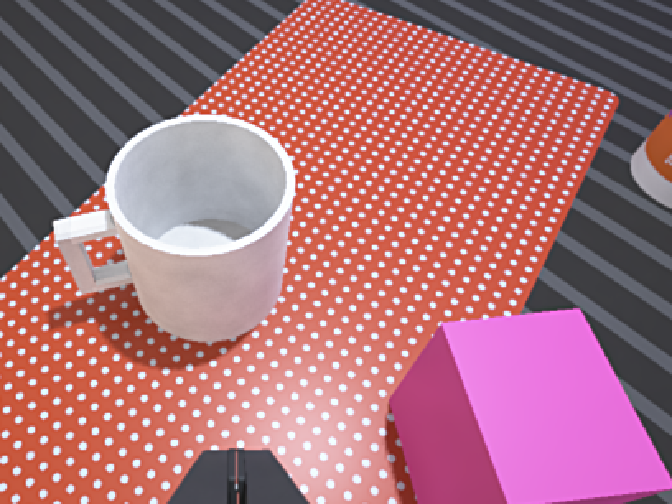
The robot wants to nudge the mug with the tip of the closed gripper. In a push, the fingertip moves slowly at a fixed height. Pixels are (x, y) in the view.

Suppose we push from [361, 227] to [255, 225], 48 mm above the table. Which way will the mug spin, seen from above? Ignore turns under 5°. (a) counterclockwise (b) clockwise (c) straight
c

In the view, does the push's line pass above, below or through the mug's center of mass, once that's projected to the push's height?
Through it

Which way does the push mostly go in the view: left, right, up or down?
left
